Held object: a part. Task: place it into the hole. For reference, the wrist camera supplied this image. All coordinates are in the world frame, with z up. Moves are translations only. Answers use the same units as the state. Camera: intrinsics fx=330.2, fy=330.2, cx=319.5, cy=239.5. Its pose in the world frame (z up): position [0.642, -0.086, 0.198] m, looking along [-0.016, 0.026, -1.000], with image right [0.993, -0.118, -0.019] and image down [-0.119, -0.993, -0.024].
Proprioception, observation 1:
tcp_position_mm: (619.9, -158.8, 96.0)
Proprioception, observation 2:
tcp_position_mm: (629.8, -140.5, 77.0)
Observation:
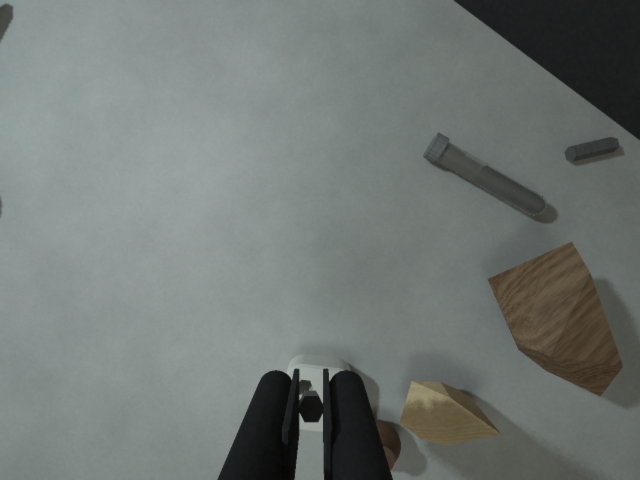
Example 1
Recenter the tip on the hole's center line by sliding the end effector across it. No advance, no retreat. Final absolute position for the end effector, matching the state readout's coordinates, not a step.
(623.0, -153.6, 77.0)
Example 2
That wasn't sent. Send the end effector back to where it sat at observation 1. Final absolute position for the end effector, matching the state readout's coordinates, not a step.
(619.9, -158.8, 96.0)
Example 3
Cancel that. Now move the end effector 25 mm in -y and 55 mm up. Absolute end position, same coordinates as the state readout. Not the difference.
(629.8, -165.5, 132.0)
